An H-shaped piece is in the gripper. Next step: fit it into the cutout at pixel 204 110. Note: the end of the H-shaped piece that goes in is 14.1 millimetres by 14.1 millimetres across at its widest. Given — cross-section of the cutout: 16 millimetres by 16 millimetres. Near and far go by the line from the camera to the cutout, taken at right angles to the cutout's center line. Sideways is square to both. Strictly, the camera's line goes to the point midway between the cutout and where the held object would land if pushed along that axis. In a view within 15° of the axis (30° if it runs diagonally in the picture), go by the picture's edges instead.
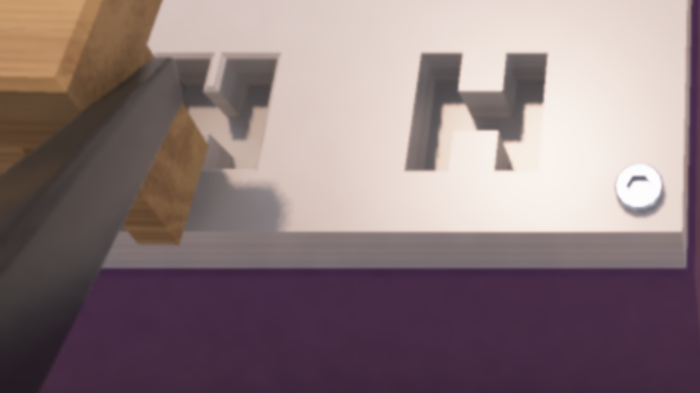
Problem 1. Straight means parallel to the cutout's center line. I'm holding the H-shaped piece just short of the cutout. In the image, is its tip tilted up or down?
Down
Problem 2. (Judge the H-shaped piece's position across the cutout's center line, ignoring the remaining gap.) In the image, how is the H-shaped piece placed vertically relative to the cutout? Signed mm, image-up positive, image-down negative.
-13 mm
